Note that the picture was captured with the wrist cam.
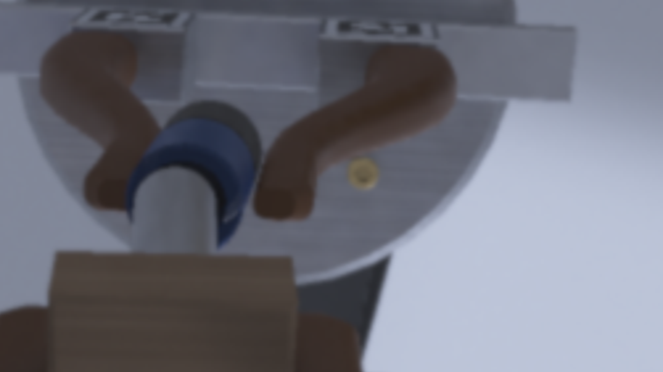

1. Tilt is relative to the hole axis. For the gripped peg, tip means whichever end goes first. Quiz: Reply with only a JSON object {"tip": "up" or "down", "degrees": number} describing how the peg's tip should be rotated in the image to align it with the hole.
{"tip": "down", "degrees": 8.7}

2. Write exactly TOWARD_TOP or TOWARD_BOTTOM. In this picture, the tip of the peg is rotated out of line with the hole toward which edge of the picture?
TOWARD_TOP

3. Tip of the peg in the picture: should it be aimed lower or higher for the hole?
lower

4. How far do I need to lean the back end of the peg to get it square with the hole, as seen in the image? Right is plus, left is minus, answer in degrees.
-6.5°

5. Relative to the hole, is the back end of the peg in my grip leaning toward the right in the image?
Yes

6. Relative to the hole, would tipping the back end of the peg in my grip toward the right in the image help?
No

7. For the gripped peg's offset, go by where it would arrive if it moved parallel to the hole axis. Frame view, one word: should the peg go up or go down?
down

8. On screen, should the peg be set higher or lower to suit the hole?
lower
